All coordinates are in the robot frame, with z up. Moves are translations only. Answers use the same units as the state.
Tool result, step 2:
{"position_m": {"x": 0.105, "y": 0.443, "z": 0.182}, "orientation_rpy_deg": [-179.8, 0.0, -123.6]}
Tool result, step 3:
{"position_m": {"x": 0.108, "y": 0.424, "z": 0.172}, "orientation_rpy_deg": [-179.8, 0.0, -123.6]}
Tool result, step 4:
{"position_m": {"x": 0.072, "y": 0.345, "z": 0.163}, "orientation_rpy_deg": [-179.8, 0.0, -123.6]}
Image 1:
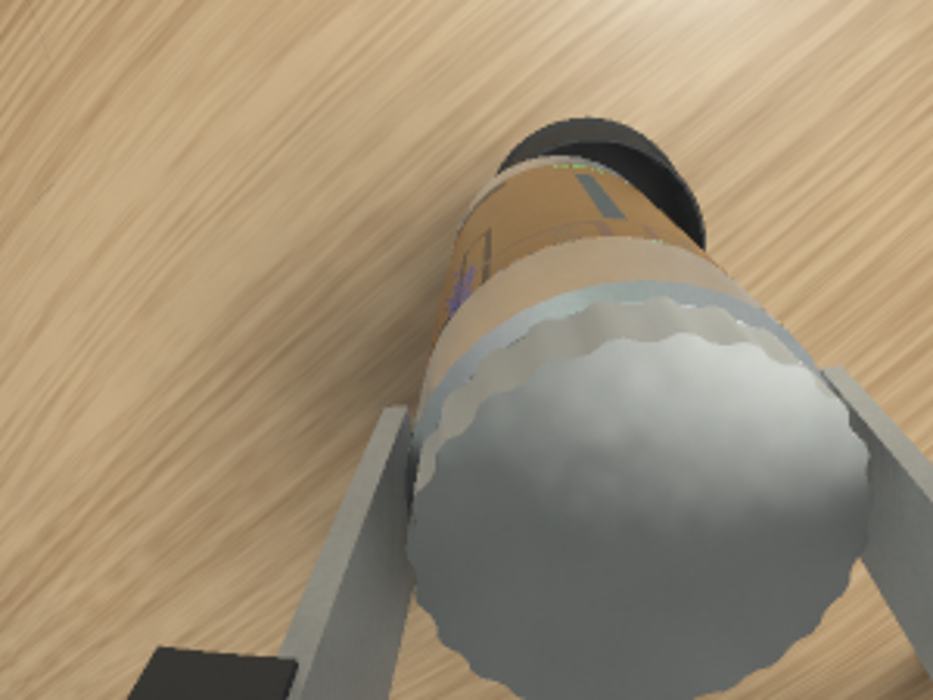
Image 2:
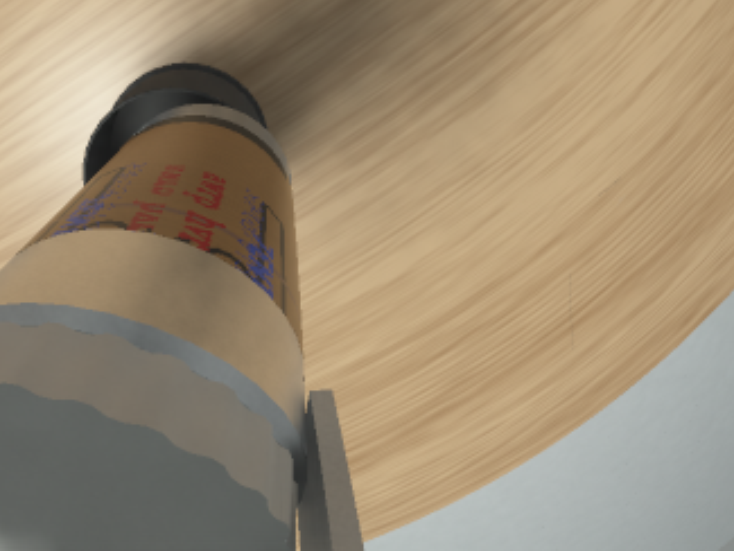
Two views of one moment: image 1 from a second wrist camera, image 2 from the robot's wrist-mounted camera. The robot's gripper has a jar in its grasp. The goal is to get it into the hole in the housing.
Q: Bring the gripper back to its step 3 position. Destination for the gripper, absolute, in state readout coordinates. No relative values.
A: {"x": 0.108, "y": 0.424, "z": 0.172}
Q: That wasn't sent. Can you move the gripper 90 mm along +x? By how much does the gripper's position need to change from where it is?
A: {"x": 0.090, "y": 0.000, "z": 0.000}
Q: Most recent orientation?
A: [-179.8, 0.0, -123.6]
